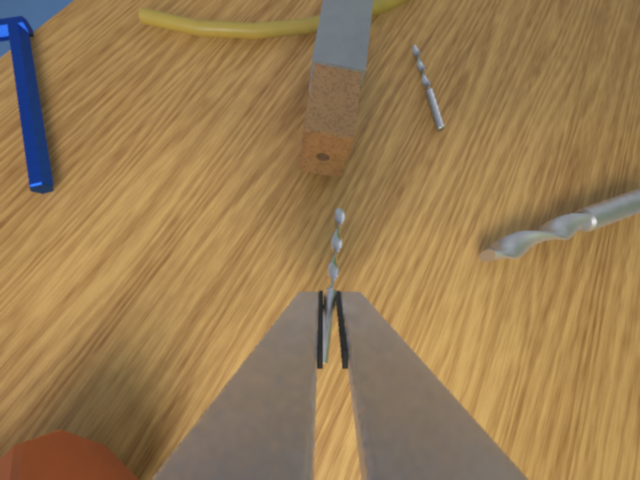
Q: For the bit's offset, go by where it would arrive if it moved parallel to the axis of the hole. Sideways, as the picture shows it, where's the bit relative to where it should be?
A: Too far right
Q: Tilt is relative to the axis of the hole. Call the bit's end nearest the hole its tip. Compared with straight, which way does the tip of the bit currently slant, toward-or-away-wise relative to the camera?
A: Toward the camera
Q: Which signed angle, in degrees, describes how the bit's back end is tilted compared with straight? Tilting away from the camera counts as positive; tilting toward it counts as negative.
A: +3°
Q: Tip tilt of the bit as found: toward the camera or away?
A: As found, the tip is tilted 3° toward the camera.
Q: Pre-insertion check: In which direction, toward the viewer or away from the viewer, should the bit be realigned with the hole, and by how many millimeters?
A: Away from the viewer, 4 mm
